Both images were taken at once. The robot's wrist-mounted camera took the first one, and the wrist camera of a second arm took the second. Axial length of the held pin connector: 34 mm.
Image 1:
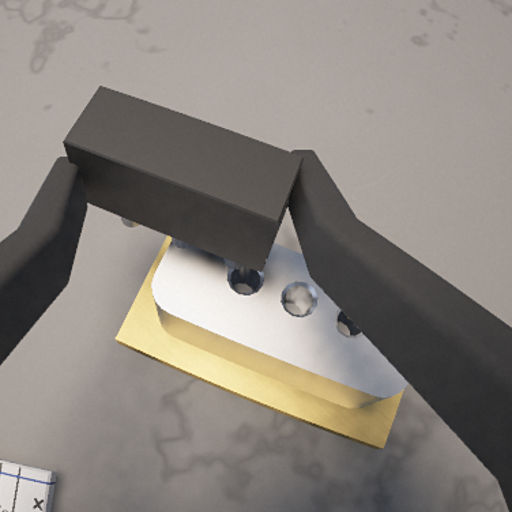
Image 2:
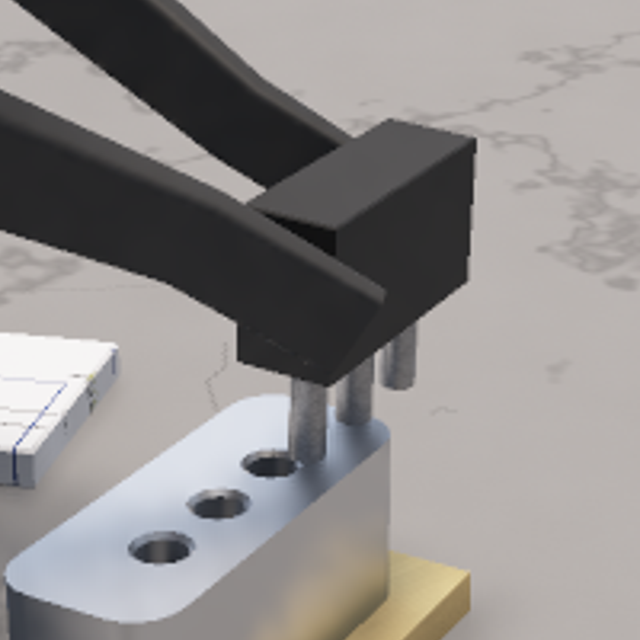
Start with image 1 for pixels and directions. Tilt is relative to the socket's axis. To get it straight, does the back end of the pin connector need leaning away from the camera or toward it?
Toward the camera
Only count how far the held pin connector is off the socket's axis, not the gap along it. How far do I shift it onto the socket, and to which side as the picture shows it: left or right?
26.7 mm to the right
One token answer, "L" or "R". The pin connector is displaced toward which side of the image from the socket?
L
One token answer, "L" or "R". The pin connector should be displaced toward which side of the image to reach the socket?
R
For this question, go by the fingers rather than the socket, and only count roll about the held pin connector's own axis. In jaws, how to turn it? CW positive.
-25°
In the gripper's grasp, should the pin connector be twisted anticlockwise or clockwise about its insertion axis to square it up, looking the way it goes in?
Anticlockwise
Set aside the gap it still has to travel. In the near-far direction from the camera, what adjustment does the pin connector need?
Move it nearer the camera.
